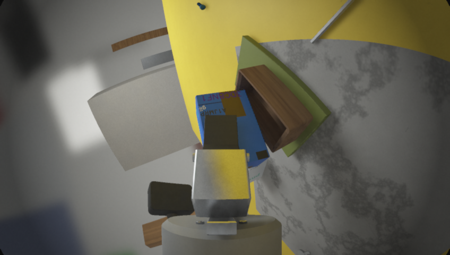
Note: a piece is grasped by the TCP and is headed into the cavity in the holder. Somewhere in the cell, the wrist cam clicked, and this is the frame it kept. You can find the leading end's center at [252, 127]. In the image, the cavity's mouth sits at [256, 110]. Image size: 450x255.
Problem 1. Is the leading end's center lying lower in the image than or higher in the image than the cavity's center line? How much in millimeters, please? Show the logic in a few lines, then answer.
Leading end at [252, 127], cavity at [256, 110]
Gap along the axis ≈ 7.0 mm
Pushed straight in, it lands at [259, 124]
Its miss has a component of 14.8 px toward the bottom of the picture
Scale that way ≈ 1.24 px/mm
Offset = 14.8 / 1.24 = 11.9 mm
So: Lower, 11.9 mm

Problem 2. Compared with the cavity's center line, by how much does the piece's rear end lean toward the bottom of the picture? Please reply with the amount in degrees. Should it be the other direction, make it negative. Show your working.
Leading end at [252, 127]
30 mm back along its center line: [215, 134]
If it were straight, that would be at [218, 141]
The difference has a component of 7.6 px toward the top of the picture
At about 1.33 px/mm, that's 7.6 / 1.33 = 5.7 mm
Its rear end leans asin(5.7 / 30) = 11° that way, so its leading end points toward the bottom of the picture
So: -11

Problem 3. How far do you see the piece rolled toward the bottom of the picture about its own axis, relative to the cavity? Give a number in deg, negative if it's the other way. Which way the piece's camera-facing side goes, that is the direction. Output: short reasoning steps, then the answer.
Across its leading end, its midline runs from [241, 99] to [263, 160]
Matched to the cavity, that would run from [241, 102] to [265, 159]
So it's rolled about 7° toward the bottom of the picture
So: +7

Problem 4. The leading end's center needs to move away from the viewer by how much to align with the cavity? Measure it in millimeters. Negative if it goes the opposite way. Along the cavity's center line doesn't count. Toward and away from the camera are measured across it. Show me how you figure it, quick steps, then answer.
Leading end at [252, 127], cavity at [256, 110]
Gap along the axis ≈ 7.0 mm
Pushed straight in, it lands at [259, 124]
Its miss has a component of 2.8 px away from the viewer
Scale that way ≈ 0.61 px/mm
Offset = 2.8 / 0.61 = 4.6 mm
So: -4.6

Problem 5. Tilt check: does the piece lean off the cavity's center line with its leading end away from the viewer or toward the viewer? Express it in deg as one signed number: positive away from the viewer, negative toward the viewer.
-4

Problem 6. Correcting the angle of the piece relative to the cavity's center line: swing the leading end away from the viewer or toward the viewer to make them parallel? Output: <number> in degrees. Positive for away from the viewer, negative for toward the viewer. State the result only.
+4

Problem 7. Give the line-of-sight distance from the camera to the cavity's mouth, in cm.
12.8 cm

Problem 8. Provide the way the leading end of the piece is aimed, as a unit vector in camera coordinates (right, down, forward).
[0.96, -0.17, 0.22]

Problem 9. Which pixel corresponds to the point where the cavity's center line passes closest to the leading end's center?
[249, 112]
